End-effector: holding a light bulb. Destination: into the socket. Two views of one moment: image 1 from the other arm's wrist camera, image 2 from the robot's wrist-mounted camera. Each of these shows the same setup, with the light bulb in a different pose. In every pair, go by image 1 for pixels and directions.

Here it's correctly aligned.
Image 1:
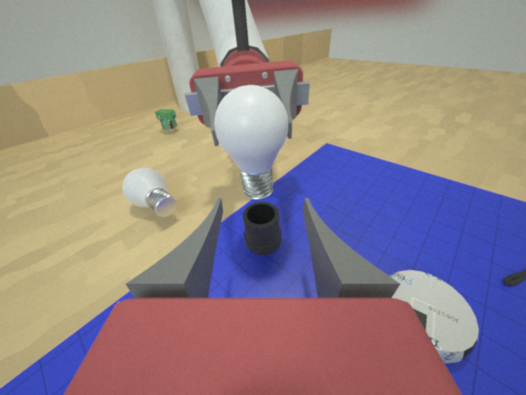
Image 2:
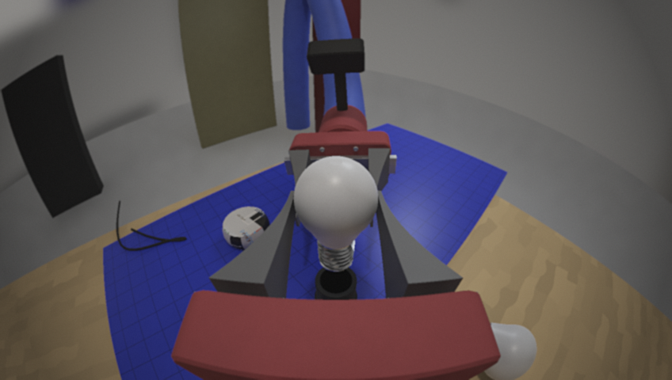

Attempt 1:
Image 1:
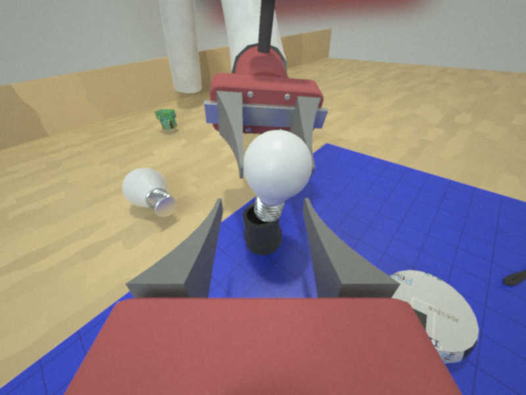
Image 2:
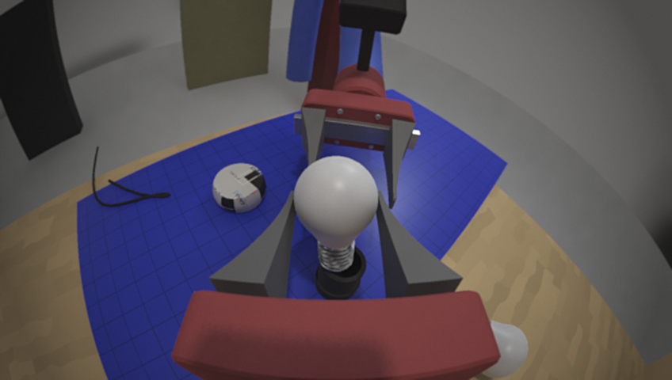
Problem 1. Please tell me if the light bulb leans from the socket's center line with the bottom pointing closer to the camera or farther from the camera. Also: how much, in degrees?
farther, 10 degrees
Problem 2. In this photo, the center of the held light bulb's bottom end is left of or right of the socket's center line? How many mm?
right, 6.8 mm
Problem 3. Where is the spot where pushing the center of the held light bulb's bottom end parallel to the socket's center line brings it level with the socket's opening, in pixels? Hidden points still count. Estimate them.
[268, 213]

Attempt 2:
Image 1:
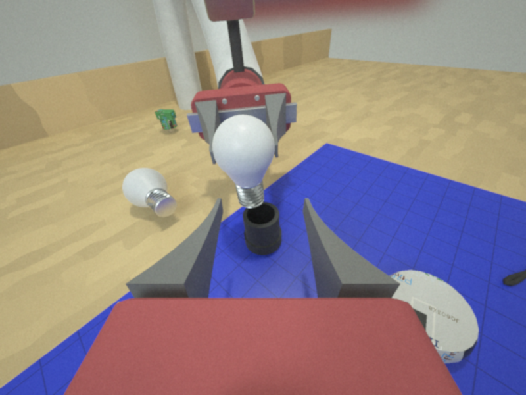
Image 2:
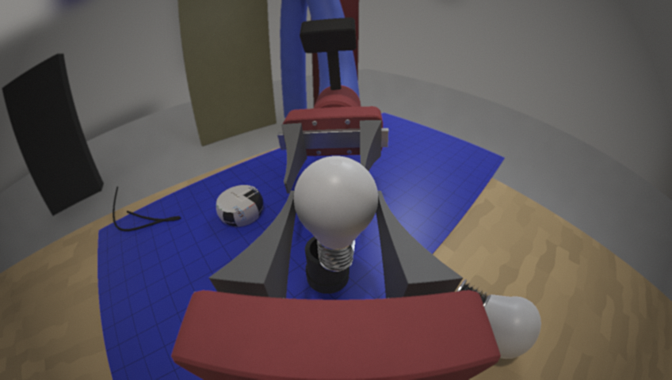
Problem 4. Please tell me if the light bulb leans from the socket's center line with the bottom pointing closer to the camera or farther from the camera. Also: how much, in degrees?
0 degrees
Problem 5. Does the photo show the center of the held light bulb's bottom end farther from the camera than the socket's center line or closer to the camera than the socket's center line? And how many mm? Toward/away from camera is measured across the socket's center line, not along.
farther, 15.4 mm
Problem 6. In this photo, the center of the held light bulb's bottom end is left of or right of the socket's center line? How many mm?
left, 7.4 mm
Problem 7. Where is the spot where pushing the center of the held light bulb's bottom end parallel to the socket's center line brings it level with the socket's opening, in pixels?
[252, 203]

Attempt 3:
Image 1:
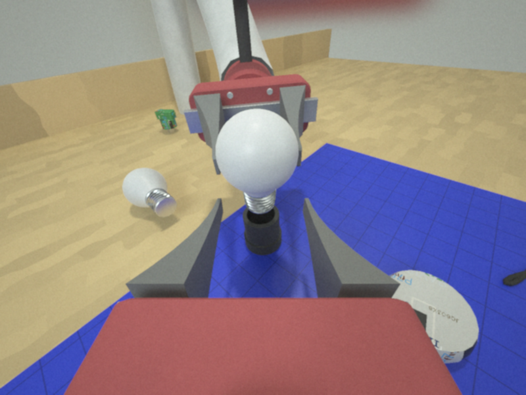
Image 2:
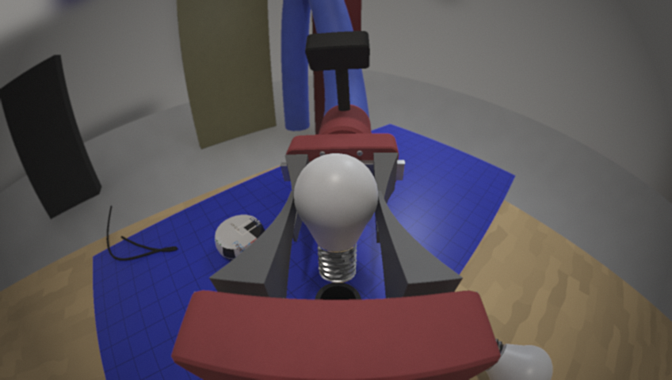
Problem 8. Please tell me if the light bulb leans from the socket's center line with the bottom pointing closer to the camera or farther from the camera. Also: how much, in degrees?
farther, 17 degrees
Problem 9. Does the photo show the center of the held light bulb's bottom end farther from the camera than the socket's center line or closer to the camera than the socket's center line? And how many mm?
closer, 9.2 mm
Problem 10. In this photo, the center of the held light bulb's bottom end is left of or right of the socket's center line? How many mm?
right, 0.5 mm
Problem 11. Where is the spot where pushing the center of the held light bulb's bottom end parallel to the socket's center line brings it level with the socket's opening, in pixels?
[262, 220]

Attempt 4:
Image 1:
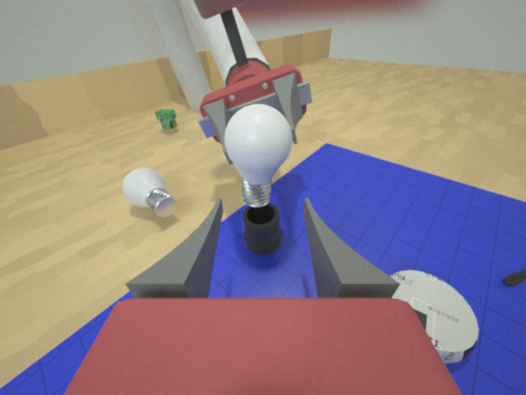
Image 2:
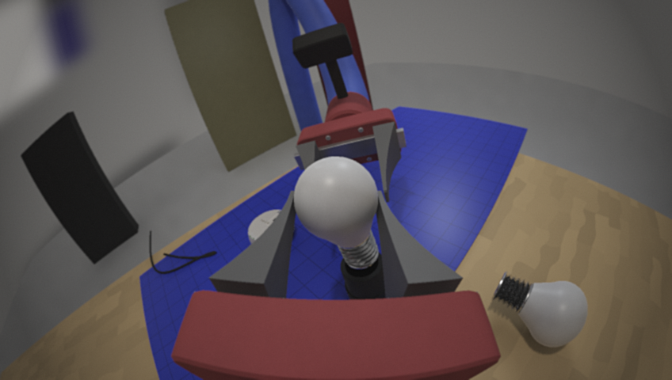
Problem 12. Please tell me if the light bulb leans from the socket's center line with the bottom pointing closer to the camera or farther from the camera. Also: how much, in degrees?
0 degrees
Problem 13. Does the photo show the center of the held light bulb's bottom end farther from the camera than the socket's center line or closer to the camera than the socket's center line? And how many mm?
farther, 4.9 mm
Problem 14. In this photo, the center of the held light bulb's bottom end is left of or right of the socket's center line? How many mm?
left, 2.7 mm
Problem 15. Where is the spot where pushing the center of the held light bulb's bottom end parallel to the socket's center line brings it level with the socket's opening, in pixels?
[257, 210]

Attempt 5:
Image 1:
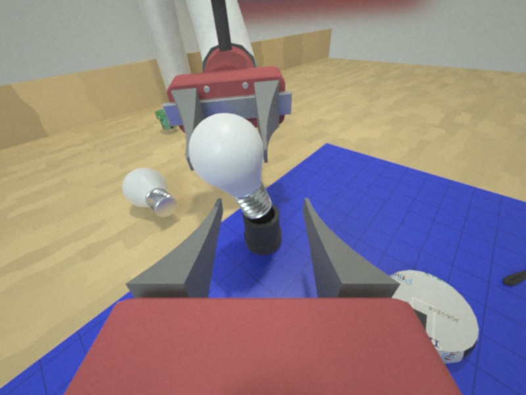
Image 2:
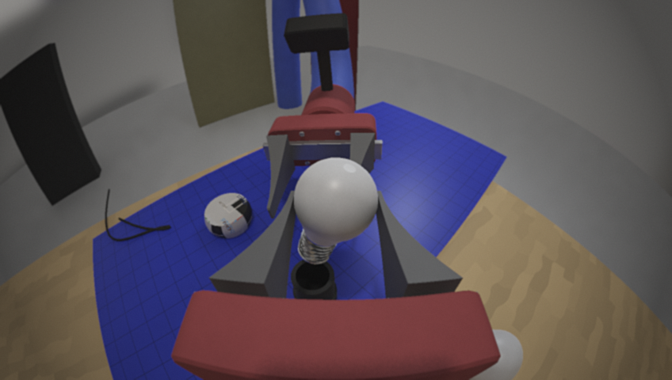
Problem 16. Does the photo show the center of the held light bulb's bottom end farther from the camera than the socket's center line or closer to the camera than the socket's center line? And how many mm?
closer, 11.2 mm
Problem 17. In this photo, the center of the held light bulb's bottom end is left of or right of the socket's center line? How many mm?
left, 1.8 mm
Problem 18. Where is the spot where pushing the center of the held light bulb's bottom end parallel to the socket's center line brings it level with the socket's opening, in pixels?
[259, 222]
